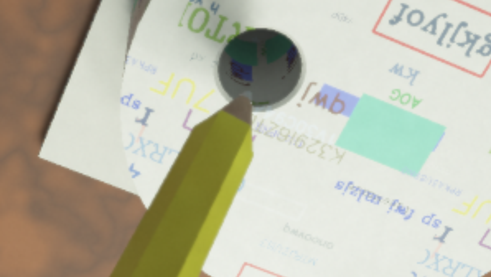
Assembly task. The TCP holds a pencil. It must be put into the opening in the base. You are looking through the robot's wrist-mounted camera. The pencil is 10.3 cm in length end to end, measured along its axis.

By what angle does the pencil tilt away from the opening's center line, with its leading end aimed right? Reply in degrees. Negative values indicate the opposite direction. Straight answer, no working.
13
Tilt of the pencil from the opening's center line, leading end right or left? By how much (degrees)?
right, 13°
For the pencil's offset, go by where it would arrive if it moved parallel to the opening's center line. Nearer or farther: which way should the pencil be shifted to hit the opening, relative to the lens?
Nearer
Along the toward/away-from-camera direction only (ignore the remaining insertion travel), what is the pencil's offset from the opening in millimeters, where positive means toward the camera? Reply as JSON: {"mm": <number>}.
{"mm": -4.0}
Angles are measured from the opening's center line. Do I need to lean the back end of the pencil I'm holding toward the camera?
No.
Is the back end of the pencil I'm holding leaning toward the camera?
Yes.
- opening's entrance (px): (259, 69)
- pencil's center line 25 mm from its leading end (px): (215, 156)
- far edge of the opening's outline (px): (261, 108)
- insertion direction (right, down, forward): [0.08, -0.61, 0.79]
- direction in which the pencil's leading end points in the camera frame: [0.30, -0.58, 0.76]
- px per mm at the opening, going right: 5.9
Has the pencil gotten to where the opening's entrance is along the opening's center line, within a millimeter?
yes
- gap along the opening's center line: 0.3 mm
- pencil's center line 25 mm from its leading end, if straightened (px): (251, 161)
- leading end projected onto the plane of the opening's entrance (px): (248, 92)
